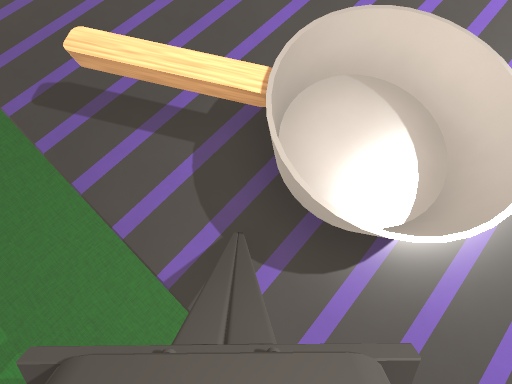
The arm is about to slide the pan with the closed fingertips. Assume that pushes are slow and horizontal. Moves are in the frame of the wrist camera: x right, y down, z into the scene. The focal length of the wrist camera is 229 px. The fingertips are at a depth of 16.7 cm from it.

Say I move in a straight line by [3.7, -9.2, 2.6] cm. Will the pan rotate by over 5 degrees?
Yes.

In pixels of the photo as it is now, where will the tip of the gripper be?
[284, 119]

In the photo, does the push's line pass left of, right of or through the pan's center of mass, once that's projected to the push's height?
Left of it
